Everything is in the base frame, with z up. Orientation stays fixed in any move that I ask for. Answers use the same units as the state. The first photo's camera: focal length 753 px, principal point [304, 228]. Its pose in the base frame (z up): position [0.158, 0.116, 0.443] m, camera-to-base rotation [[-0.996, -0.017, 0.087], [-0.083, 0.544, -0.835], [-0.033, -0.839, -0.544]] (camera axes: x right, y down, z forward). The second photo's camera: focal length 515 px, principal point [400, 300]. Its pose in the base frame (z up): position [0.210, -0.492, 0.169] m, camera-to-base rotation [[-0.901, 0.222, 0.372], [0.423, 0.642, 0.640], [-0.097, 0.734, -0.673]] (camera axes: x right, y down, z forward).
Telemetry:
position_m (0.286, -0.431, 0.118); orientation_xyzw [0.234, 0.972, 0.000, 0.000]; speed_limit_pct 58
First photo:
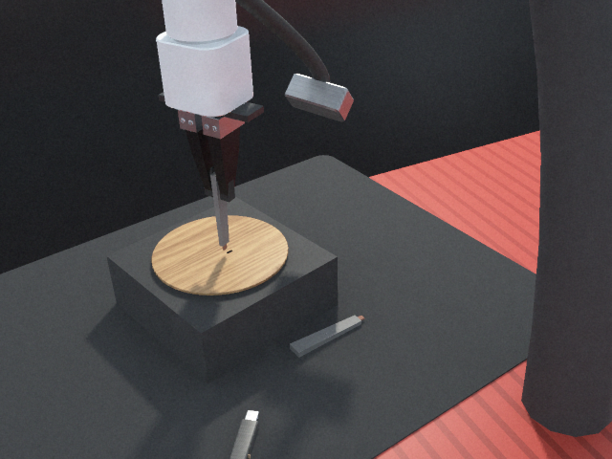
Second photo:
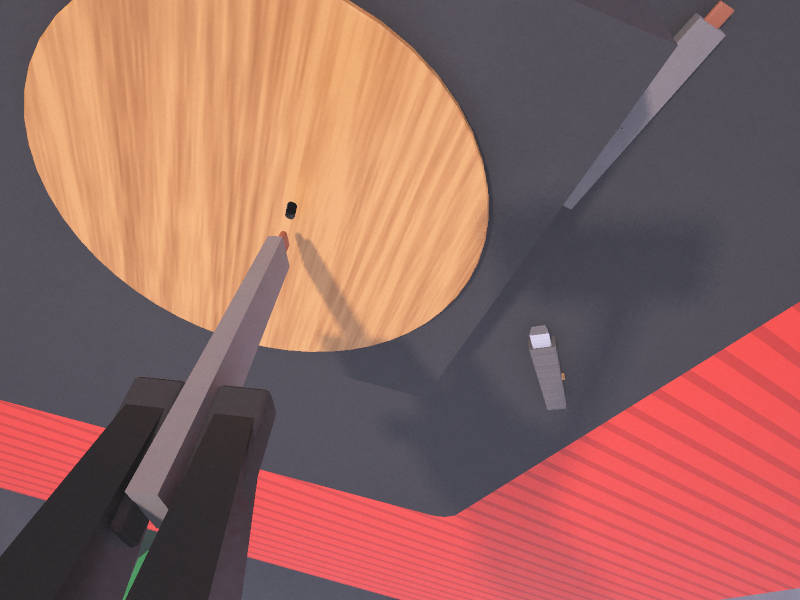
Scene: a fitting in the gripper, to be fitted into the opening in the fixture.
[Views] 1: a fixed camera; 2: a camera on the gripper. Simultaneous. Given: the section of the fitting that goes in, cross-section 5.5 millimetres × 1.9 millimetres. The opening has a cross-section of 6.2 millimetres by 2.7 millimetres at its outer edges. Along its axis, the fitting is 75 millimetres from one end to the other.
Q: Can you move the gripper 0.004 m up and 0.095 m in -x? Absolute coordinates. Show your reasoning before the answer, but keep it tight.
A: Now at (0.286, -0.431, 0.118)
Move by (-0.095, 0.000, 0.004)
x: 0.286 - 0.095 = 0.191
y: -0.431 + 0.000 = -0.431
z: 0.118 + 0.004 = 0.122
=> (0.191, -0.431, 0.122)
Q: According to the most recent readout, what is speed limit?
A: 58%
